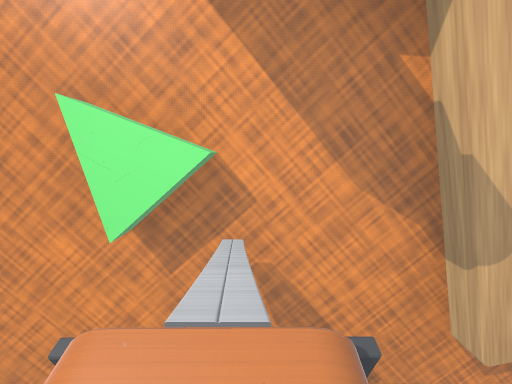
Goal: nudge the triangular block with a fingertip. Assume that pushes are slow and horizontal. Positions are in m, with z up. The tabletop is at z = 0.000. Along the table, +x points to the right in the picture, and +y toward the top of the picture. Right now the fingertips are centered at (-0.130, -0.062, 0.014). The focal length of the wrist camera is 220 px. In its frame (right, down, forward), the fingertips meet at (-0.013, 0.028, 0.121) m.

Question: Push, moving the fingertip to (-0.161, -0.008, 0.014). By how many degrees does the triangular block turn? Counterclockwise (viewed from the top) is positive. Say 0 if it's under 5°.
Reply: 31
